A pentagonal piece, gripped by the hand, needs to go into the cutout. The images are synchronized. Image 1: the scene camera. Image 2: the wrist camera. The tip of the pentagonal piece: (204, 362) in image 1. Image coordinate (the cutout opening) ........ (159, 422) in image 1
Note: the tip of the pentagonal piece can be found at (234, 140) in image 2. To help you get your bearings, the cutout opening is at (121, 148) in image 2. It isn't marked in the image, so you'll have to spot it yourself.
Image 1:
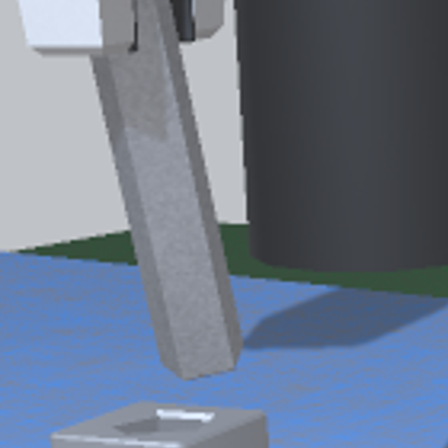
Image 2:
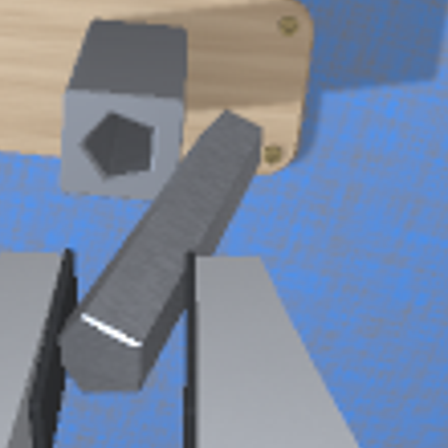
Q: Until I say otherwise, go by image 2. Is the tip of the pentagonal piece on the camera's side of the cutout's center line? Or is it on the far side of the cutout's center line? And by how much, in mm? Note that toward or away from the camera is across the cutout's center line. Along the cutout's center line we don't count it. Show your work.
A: Image 2: tip at (234, 140), cutout at (121, 148)
Image 1: tip at (204, 362), cutout at (159, 422)
Let g be the gap along the axis, d the offset away from image 2's camera, and s the offset to the right in image 2
s ≈ 17.7 mm
In image 2 it looks -4.1 mm out along the axis: 0.43 g + 0.89 d - 0.13 s = -4.1
In image 1 it looks 7.0 mm out along the axis: 0.98 g - 0.11 d + 0.18 s = 7.0
Solving: g = 3.5 mm, d = -3.7 mm
=> camera's side, 3.7 mm
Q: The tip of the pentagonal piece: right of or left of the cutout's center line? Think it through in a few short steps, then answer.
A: Tip at (234, 140), cutout at (121, 148)
Gap along the axis ≈ 3.5 mm
Pushed straight in, it lands at (233, 131)
Its miss has a component of 111.7 px right
Scale that way ≈ 6.3 px/mm
Offset = 111.7 / 6.3 = 17.7 mm
=> right
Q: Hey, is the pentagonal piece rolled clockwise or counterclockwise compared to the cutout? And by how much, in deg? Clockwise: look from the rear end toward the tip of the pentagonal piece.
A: counterclockwise, 1°
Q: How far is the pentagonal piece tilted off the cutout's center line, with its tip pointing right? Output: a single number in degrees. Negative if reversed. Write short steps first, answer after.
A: Tip at (234, 140)
50 mm back along its center line: (124, 317)
If it were straight, that would be at (253, 333)
The difference has a component of 129.8 px left
At about 9.42 px/mm, that's 129.8 / 9.42 = 13.8 mm
Its rear end leans asin(13.8 / 50) = 16° that way, so its tip points right
=> 16
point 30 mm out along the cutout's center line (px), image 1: (143, 168)
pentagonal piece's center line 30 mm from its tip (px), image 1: (154, 138)
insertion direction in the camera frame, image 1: [0.02, 0.97, 0.23]
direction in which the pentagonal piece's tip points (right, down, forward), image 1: [0.11, 0.87, 0.47]
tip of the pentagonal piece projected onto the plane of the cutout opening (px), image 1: (206, 390)
